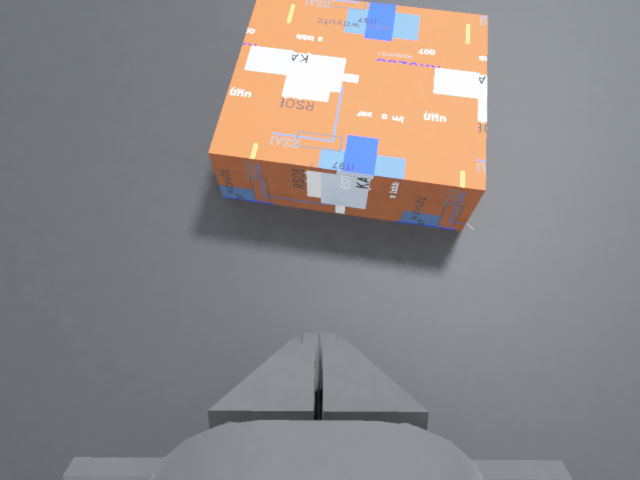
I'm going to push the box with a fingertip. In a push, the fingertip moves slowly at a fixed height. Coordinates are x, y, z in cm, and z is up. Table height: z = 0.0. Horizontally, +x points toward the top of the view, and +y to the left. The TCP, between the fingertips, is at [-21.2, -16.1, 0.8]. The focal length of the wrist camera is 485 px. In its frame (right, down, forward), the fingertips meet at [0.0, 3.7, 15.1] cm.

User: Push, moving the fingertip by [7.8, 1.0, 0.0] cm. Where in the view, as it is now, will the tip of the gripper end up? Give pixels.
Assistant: [293, 152]

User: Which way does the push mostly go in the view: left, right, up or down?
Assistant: up

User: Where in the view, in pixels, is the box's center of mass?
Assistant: [356, 105]

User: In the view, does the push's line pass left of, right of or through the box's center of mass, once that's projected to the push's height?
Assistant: Left of it

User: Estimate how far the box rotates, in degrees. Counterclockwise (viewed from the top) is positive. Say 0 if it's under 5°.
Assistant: -16

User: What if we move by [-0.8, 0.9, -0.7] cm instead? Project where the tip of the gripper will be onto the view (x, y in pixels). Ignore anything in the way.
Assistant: [290, 389]

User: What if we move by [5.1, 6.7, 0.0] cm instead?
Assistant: [129, 214]

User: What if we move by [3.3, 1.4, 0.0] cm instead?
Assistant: [277, 262]
